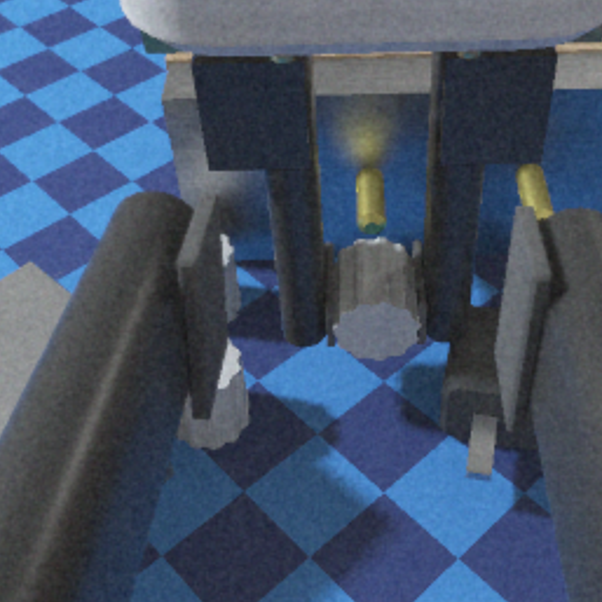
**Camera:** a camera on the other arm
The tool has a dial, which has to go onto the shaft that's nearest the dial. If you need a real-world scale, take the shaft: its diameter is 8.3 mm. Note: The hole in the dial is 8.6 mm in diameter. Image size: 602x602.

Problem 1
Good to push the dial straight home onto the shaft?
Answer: Yes. It's lined up and straight, so slide it straight on.

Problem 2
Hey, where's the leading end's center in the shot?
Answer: (373, 267)

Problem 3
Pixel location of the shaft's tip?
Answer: (372, 228)

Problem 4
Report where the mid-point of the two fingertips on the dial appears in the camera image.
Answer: (374, 313)

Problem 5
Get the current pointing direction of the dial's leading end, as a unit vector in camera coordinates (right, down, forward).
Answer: [-0.02, -0.70, 0.71]

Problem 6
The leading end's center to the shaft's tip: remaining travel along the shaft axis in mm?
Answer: 15.8 mm

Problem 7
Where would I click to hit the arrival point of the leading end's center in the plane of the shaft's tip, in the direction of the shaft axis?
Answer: (372, 228)
